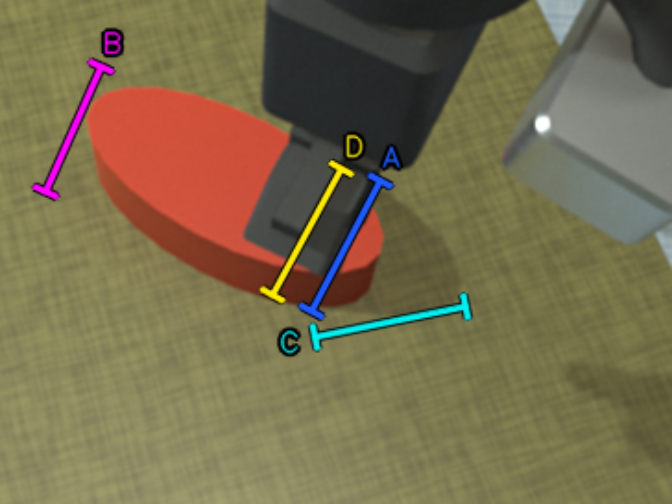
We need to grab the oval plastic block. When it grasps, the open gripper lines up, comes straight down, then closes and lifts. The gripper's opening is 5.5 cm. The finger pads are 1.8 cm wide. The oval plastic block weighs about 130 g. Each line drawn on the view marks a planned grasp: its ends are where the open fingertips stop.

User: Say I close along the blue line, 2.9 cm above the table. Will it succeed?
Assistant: Yes
